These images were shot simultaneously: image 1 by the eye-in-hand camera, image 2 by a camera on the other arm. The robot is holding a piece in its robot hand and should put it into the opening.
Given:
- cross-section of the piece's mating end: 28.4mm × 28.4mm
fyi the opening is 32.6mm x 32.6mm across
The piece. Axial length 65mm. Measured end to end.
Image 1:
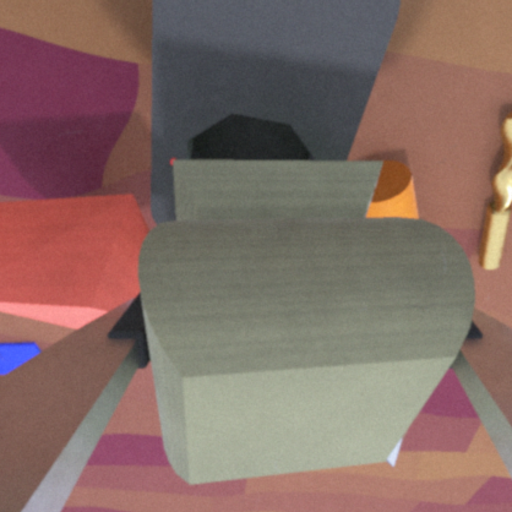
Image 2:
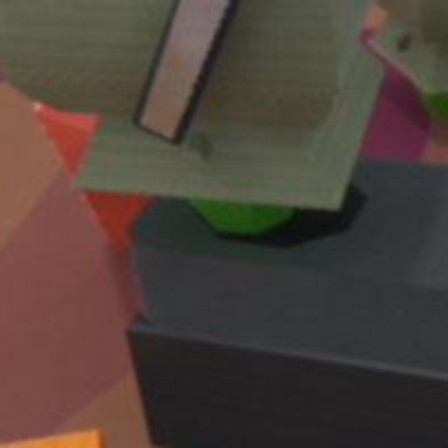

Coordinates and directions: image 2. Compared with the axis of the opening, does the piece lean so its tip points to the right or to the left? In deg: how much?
Right, 3°
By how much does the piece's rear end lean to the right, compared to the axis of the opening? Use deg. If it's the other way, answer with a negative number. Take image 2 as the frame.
-3
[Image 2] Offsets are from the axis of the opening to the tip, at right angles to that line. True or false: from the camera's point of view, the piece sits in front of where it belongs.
True
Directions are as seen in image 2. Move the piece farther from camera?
Yes
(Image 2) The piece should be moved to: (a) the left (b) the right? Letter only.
b
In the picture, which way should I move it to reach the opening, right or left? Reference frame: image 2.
right
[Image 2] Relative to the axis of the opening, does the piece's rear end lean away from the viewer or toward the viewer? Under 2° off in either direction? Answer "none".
Toward
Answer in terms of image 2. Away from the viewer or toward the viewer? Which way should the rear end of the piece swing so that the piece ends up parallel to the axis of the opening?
Away
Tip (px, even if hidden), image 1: (262, 197)
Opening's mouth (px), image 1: (250, 175)
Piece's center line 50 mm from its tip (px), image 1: (293, 360)
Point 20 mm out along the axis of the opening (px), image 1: (245, 229)
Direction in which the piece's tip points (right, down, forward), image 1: [-0.16, -0.77, 0.62]
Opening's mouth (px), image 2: (281, 204)
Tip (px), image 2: (248, 202)
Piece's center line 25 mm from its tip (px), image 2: (227, 84)
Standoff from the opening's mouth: 1.7 mm
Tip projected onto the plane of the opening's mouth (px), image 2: (249, 210)
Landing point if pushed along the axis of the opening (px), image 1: (262, 193)
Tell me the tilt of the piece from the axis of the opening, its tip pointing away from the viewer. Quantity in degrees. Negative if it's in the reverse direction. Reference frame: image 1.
0
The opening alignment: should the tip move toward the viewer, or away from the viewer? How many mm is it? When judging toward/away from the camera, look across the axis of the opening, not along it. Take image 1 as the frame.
Toward, 5.7 mm
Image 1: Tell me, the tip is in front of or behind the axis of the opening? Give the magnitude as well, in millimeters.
Behind, 5.7 mm
